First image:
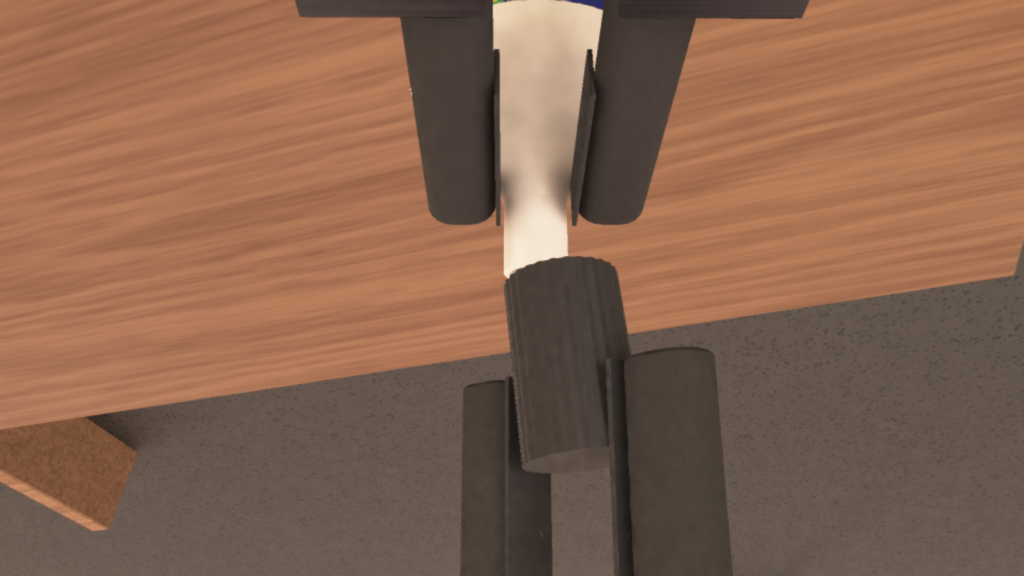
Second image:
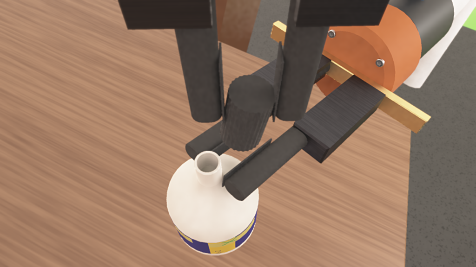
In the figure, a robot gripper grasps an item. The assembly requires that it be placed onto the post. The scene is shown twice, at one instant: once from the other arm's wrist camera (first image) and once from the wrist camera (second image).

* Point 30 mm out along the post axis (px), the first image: (538, 443)
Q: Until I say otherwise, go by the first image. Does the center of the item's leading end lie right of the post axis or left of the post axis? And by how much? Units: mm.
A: 4.0 mm right
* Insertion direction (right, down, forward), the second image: [0.00, 0.52, 0.85]
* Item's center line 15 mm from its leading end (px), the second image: (246, 113)
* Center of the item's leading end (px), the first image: (560, 281)
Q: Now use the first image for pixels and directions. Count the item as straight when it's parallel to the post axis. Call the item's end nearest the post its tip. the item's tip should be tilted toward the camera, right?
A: yes
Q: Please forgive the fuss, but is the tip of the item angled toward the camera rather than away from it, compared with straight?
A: No
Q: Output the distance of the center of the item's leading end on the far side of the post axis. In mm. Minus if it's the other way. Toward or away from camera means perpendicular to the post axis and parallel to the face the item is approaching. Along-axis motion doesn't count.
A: -17.2
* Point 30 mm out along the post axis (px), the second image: (201, 124)
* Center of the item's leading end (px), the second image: (240, 133)
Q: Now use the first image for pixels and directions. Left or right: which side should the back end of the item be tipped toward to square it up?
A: Left
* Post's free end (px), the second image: (207, 162)
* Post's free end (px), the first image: (536, 274)
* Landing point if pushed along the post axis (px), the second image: (240, 141)
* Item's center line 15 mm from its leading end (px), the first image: (573, 373)
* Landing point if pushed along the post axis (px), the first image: (559, 240)
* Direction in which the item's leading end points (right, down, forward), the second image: [-0.14, 0.53, 0.84]
